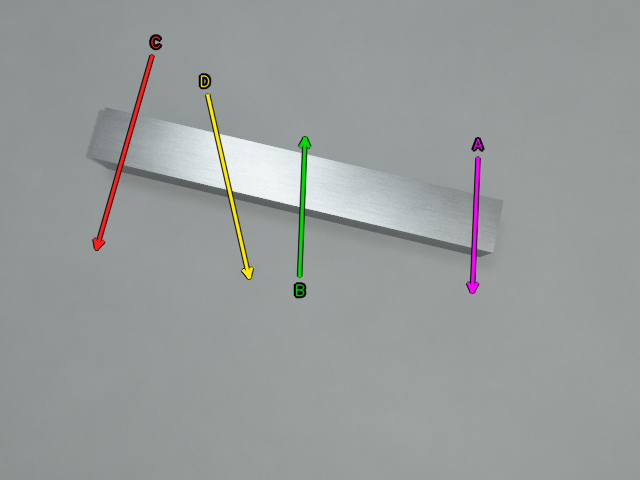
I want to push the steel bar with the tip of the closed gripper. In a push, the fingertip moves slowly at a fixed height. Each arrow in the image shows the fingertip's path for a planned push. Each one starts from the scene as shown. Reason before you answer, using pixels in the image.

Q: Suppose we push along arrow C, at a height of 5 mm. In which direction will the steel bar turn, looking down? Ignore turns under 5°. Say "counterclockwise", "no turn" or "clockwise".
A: Center of mass: (297, 184)
Path: (151, 56) to (96, 248)
Looking along the push, its line passes 82 mm right of the center of mass.
Pushing on the right turns it counterclockwise.
Answer: counterclockwise

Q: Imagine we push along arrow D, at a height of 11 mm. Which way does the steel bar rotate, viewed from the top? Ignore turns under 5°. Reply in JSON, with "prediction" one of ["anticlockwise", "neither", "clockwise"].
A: Center of mass: (297, 184)
Path: (207, 95) to (249, 277)
Looking along the push, its line passes 30 mm right of the center of mass.
Pushing on the right turns it counterclockwise.
Answer: {"prediction": "anticlockwise"}
